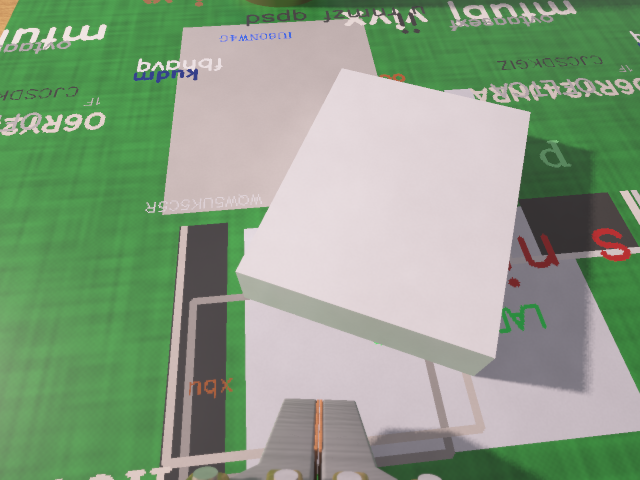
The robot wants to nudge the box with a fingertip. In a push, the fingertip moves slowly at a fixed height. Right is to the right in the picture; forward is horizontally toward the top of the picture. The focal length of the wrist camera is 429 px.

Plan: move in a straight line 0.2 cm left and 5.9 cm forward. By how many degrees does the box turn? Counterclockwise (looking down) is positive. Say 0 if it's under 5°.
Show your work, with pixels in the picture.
The push goes from (318, 428) to (315, 255).
In the picture, it goes mostly up.
The center of mass is at (397, 198). Projected to the push's height, it's at (399, 192).
The push's line passes left of the center of mass.
Pushing up, left of the center of mass, turns it clockwise.
Answer: -11

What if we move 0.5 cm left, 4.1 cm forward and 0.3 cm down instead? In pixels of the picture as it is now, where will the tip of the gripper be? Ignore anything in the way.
(304, 304)

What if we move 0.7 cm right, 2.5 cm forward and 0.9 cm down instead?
(340, 354)
